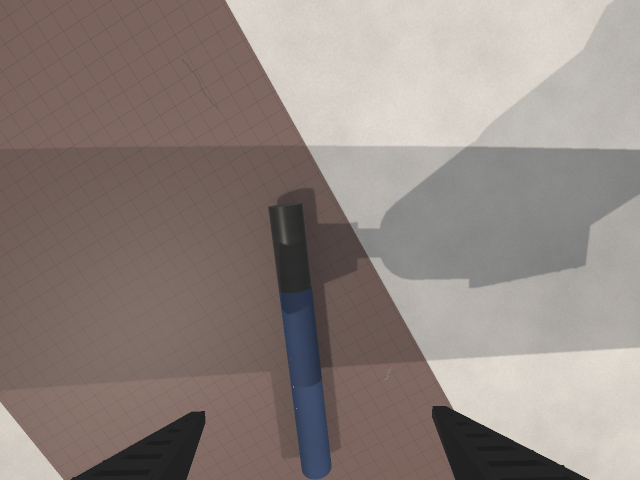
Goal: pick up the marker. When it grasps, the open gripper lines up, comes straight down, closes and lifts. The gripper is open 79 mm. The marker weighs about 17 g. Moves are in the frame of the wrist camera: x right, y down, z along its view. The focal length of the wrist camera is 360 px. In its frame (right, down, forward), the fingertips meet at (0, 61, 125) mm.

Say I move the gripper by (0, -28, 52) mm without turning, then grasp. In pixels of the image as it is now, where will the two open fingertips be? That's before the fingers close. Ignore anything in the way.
(238, 308) and (399, 305)

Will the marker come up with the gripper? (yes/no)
yes
